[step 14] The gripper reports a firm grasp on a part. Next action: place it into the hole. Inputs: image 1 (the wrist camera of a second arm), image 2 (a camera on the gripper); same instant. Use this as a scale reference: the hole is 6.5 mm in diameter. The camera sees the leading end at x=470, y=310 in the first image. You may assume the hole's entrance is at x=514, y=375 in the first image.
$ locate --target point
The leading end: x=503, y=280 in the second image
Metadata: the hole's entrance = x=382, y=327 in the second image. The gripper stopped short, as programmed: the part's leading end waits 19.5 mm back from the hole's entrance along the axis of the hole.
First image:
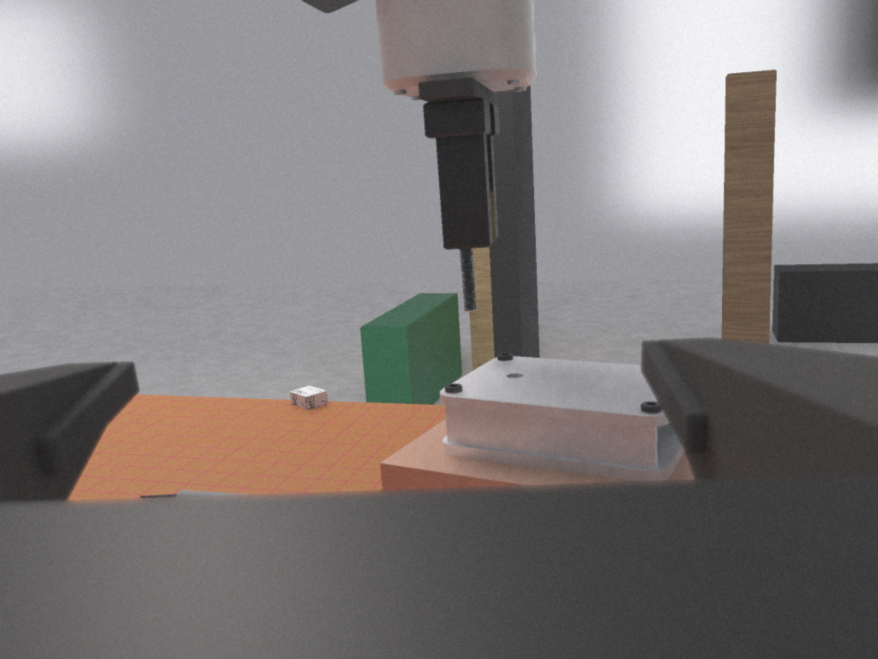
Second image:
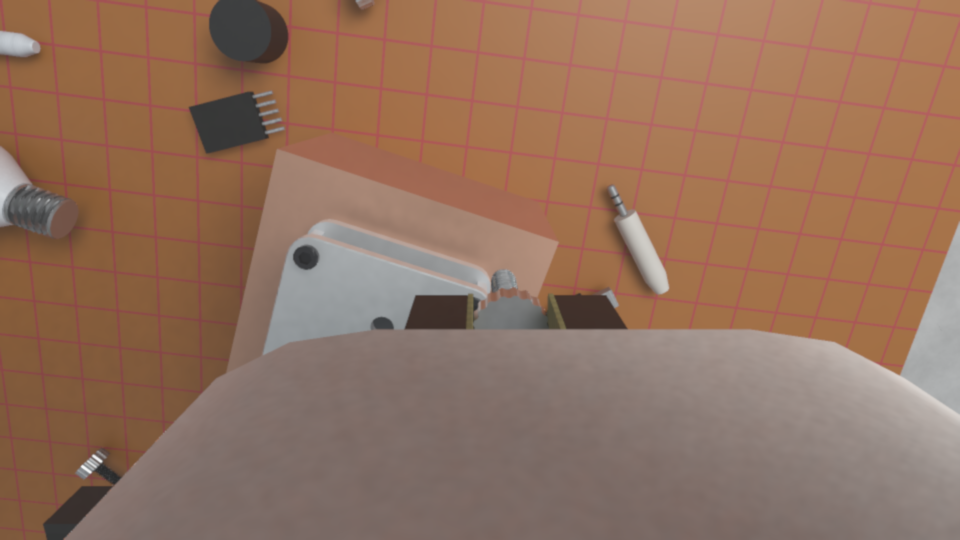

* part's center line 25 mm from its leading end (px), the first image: x=466, y=251
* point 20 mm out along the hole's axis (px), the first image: x=512, y=324
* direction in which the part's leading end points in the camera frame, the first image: [0.07, 0.98, 0.20]
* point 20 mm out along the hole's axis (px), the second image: x=369, y=359
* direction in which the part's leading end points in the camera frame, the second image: [-0.01, -0.28, 0.96]
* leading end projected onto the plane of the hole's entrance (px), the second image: x=500, y=257
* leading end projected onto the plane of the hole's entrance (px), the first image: x=472, y=355
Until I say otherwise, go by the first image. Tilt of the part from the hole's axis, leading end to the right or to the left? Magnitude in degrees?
right, 1°
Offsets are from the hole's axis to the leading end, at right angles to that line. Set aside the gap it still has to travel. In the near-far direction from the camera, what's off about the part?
It's too far from the camera.
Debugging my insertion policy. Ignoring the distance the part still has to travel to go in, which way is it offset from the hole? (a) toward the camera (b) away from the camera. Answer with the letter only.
b
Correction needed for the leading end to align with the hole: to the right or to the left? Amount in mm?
right, 17 mm
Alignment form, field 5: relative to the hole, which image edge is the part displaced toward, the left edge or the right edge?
Left edge
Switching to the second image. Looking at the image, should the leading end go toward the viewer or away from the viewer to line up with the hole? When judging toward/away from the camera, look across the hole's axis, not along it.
away
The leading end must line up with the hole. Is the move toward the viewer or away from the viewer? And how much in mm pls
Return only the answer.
away, 26 mm
